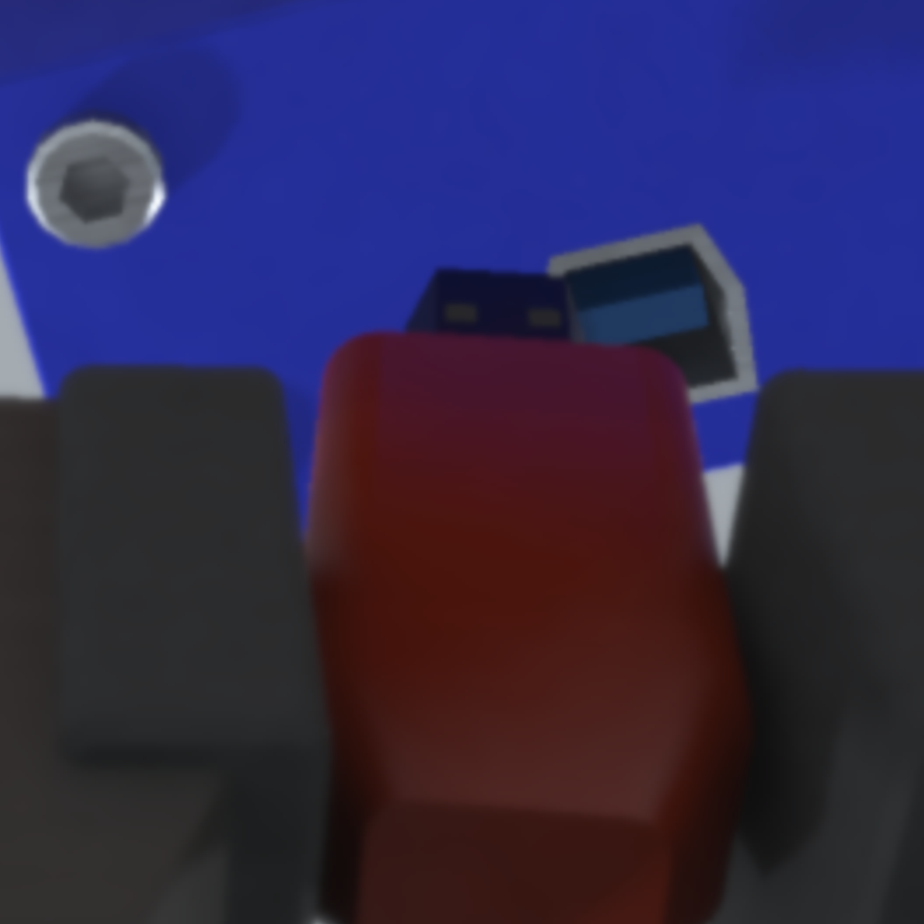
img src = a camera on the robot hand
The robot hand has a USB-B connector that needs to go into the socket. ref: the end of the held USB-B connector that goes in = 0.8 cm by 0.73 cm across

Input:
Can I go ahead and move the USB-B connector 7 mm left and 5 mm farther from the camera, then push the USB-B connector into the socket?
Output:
No. That move goes the wrong way. Swing the USB-B connector's back end 3° right and 7° farther from the camera, pivoting on its leading end. Turn it 16° counterclockwise, as seen from its back end. Move the USB-B connector 7 mm right and 5 mm farther from the camera. Then push it straight in.
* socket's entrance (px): [639, 327]
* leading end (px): [492, 346]
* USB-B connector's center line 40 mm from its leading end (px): [507, 807]
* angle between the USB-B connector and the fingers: 11°
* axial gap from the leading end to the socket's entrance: 7 mm
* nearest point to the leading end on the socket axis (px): [660, 398]
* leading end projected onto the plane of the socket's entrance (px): [479, 277]
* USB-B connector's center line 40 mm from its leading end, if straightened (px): [599, 905]
